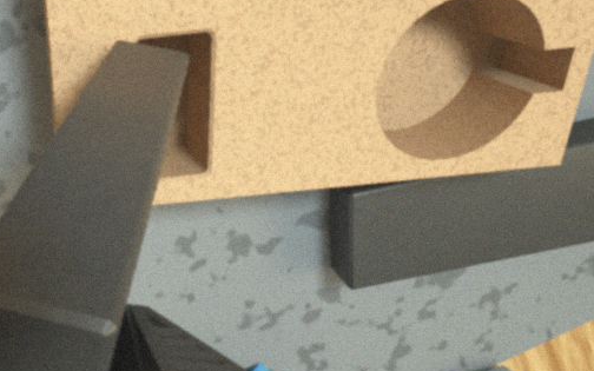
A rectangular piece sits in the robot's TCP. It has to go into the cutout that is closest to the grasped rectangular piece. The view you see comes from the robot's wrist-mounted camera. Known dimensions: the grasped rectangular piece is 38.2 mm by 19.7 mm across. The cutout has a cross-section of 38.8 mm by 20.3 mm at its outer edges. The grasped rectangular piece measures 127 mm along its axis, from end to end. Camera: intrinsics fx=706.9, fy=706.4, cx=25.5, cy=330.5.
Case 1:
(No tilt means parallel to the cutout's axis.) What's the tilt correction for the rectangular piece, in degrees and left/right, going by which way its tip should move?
15° left

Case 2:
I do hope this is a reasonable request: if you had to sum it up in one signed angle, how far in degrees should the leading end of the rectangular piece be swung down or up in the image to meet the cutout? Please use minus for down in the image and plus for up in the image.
-4°

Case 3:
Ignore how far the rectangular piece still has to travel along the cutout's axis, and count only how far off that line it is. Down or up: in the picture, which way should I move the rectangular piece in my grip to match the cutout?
up

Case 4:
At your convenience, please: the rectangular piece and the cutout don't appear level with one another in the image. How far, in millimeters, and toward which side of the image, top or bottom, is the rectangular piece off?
Toward the bottom, 0.8 mm

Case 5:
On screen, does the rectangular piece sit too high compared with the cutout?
No

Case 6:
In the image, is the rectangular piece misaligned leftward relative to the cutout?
Yes

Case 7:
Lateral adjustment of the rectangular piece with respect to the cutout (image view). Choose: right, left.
Right

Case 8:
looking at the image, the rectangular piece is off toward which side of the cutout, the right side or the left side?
the left side

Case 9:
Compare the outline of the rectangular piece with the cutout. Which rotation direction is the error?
Clockwise

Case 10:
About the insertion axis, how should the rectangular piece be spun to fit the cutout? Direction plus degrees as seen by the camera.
CCW 14°

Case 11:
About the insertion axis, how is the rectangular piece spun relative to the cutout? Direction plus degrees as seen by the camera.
CW 14°
